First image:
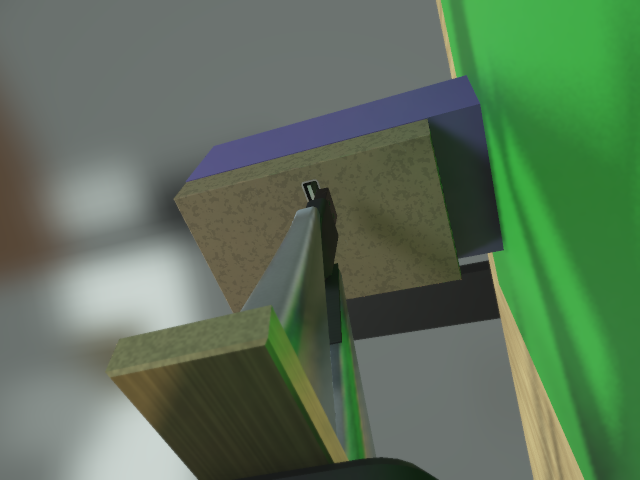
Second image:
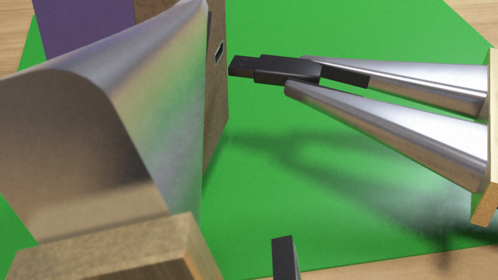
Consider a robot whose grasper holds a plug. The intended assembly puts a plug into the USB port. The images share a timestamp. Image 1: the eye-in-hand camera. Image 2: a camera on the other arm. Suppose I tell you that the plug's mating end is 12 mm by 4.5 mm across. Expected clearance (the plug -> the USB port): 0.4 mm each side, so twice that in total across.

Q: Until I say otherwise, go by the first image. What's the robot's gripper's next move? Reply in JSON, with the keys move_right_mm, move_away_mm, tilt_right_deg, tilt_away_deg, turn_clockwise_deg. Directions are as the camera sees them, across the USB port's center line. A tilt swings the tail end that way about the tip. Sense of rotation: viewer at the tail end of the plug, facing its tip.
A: {"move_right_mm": -4.8, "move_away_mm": 2.1, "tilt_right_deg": 0, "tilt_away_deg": 0, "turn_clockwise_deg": -2}
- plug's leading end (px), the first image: (327, 202)
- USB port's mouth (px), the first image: (314, 197)
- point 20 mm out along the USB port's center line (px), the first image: (306, 224)
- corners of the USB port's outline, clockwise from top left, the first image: (302, 183), (316, 180), (326, 210), (313, 213)
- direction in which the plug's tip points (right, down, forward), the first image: [0.12, -0.53, 0.84]
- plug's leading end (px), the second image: (231, 65)
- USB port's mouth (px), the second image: (219, 52)
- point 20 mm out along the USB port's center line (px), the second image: (262, 57)
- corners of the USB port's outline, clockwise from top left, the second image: (222, 40), (223, 51), (215, 65), (214, 54)
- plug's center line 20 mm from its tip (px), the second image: (275, 70)
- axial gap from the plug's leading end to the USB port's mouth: 6 mm
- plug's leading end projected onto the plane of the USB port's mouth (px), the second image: (219, 63)
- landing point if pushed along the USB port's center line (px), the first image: (328, 195)
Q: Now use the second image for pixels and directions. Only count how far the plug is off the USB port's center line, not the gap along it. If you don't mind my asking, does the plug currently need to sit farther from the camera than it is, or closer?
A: closer
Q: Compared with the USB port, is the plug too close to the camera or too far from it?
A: Too far
